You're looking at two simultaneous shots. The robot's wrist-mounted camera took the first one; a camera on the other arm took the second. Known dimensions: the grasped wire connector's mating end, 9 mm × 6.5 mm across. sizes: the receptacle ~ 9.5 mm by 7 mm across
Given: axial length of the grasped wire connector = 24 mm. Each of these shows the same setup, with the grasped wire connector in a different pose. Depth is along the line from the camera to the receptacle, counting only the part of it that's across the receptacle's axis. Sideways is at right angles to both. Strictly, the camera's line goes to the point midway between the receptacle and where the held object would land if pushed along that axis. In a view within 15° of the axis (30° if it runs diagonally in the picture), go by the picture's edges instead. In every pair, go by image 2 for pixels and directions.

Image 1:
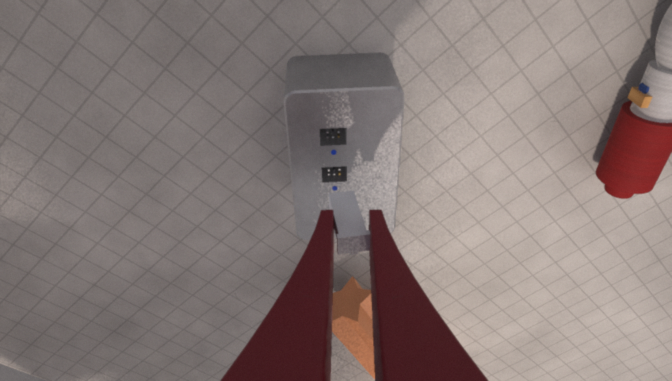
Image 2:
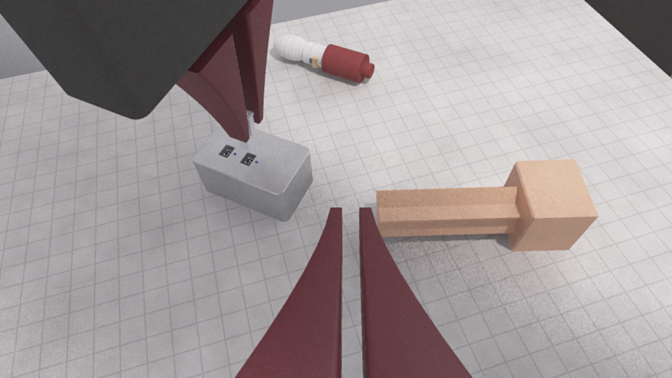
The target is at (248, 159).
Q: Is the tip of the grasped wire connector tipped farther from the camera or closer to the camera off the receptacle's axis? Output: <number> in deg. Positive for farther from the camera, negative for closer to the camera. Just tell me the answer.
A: -5
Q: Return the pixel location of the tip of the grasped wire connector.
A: (249, 145)
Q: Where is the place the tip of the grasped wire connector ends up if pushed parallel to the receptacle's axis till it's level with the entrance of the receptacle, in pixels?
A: (252, 158)

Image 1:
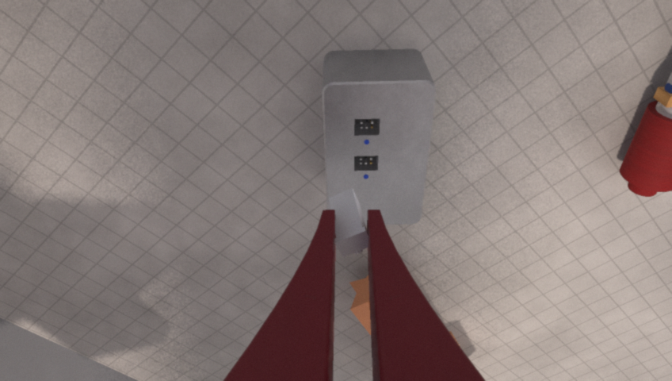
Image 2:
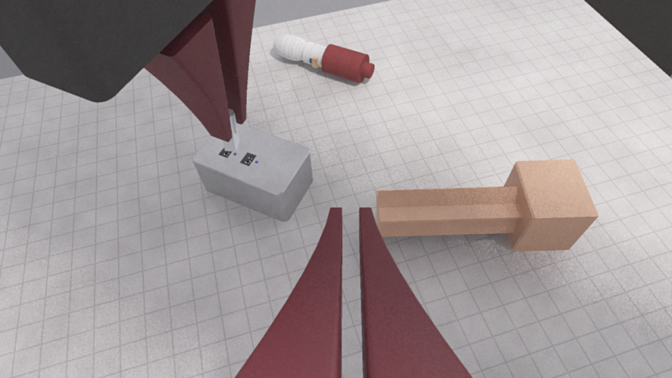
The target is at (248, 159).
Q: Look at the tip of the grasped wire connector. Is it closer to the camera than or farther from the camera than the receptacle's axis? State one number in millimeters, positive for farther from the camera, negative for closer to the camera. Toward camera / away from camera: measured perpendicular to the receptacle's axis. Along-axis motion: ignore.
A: -7
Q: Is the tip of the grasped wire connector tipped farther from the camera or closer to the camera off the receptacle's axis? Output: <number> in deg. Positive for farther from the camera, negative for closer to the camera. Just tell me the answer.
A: -5
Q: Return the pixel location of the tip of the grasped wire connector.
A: (232, 146)
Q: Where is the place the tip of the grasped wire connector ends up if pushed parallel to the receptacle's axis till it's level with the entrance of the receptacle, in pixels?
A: (240, 169)

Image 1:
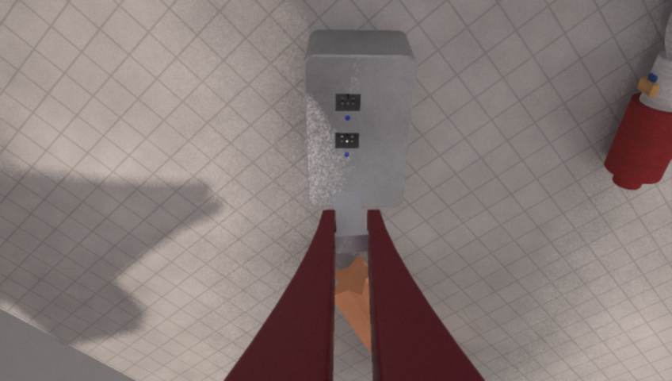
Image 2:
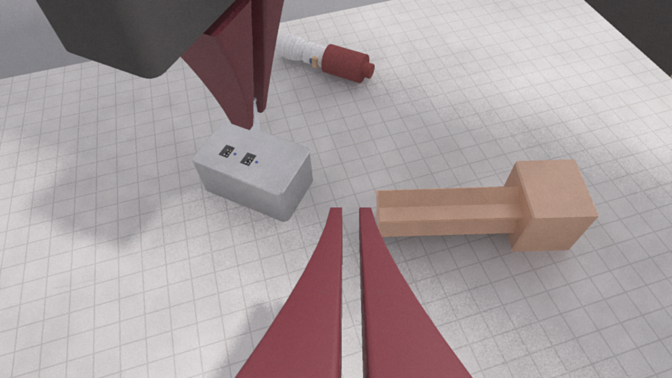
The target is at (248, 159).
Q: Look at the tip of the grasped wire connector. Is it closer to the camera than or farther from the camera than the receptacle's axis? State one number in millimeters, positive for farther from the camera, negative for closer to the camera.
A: -6
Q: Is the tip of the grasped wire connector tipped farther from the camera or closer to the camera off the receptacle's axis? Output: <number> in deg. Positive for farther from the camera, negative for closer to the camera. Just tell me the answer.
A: -3
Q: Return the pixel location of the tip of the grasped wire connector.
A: (252, 134)
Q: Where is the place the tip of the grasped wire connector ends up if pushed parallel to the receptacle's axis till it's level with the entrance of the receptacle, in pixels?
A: (259, 163)

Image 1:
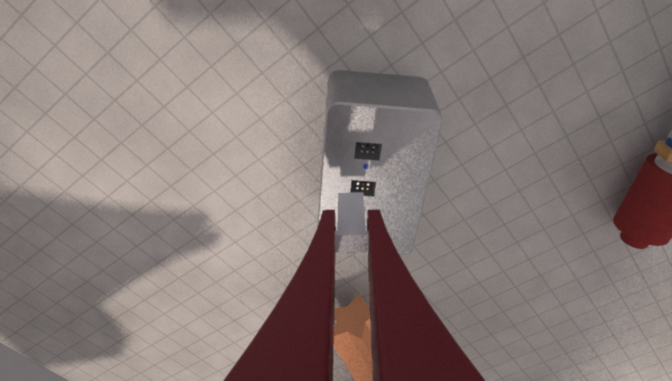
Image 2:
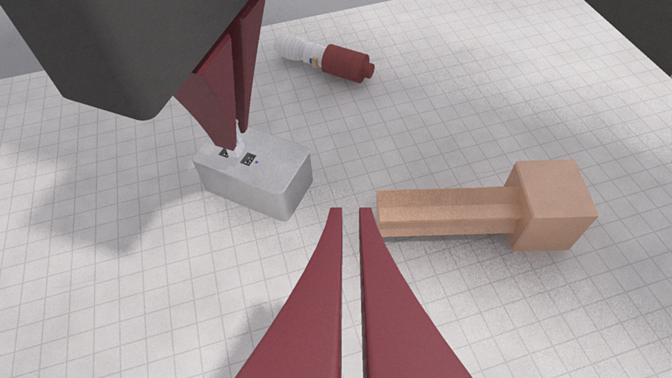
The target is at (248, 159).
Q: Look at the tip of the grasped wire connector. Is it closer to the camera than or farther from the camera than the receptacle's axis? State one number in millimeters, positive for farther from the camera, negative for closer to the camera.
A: -2
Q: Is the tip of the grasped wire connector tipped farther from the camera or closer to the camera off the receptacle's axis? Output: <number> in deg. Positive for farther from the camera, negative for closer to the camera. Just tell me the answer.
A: 0
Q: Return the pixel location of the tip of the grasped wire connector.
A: (236, 151)
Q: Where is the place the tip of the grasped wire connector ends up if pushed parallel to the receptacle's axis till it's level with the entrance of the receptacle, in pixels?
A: (240, 163)

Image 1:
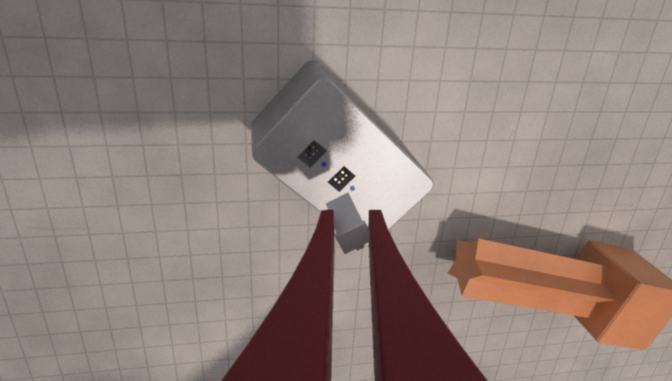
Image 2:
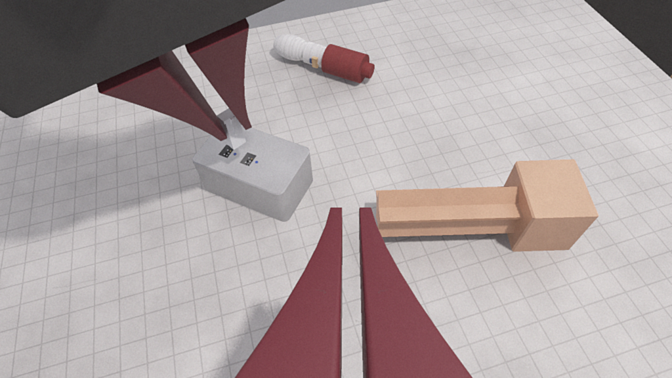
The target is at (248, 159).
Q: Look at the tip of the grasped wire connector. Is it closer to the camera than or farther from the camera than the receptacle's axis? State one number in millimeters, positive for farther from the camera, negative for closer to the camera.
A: -1
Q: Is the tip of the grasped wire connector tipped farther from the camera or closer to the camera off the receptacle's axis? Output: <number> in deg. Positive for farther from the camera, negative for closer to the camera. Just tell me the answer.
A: -2
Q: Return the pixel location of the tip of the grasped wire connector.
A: (236, 143)
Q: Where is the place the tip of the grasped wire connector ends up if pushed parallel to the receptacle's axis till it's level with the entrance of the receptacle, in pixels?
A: (242, 162)

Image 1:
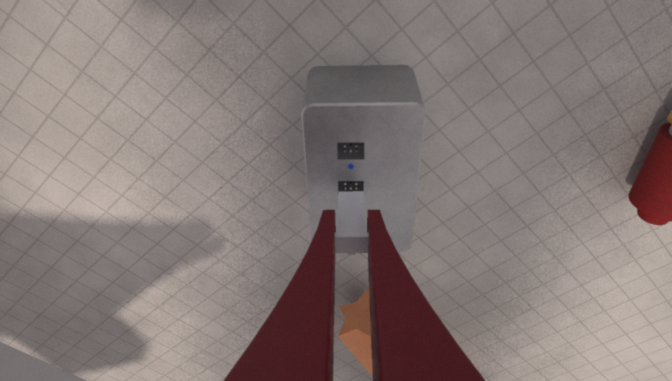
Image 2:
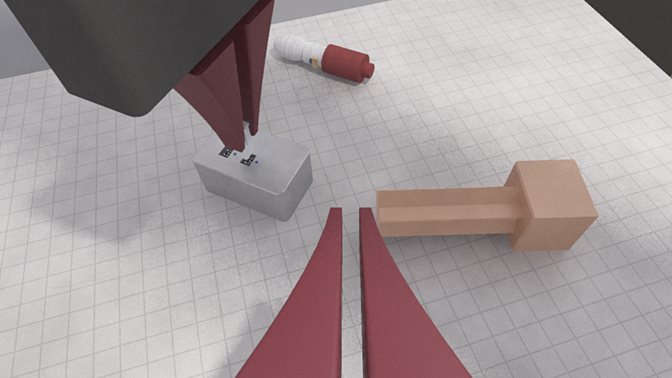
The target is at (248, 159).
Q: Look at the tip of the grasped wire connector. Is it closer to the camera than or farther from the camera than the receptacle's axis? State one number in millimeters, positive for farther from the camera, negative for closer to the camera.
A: 0
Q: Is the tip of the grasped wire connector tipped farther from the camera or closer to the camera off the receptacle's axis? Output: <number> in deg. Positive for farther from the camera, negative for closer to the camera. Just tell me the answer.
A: 0
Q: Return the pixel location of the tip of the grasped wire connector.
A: (246, 153)
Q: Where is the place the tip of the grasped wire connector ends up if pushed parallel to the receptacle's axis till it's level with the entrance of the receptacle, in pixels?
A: (248, 159)
